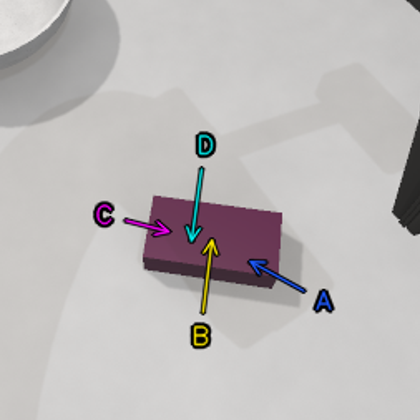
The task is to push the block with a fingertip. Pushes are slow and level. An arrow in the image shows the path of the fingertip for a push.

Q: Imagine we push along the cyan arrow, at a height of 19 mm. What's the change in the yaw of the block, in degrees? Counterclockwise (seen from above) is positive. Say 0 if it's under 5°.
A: 34
